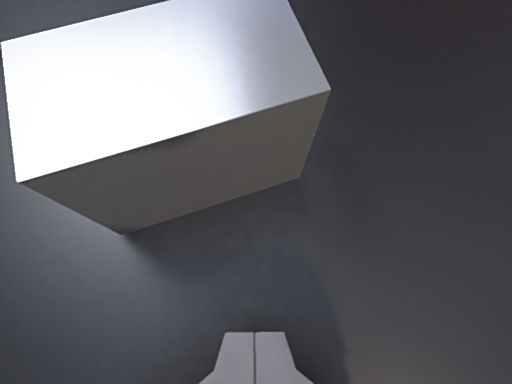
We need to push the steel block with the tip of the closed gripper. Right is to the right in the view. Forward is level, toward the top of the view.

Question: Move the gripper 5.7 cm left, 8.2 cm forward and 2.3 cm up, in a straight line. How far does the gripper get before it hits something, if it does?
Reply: About 5.2 cm

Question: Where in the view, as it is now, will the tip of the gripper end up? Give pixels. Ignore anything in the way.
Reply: (78, 71)

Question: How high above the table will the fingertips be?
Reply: 4.4 cm
